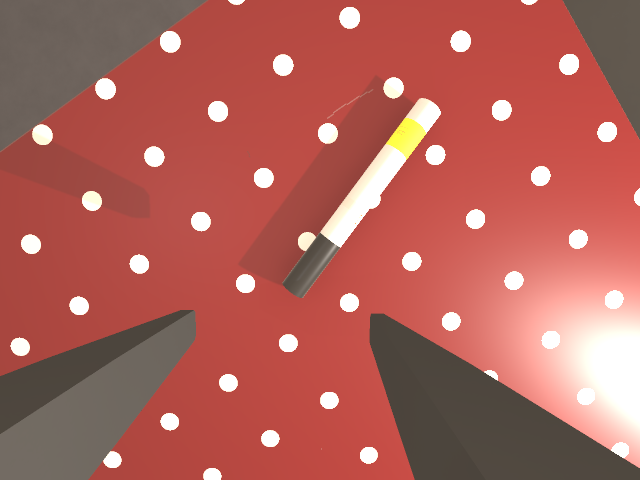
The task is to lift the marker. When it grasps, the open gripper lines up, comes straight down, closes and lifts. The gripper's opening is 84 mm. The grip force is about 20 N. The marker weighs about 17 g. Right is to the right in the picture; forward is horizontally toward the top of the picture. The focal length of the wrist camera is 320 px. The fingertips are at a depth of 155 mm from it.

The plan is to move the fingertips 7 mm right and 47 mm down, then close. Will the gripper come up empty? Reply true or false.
true

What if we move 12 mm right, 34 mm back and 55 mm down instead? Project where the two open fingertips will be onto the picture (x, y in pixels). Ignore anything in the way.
(246, 343) and (373, 345)

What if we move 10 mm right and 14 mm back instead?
(218, 352) and (390, 355)

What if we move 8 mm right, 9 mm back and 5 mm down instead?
(217, 338) and (384, 341)

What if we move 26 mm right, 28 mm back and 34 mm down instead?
(263, 348) and (403, 351)
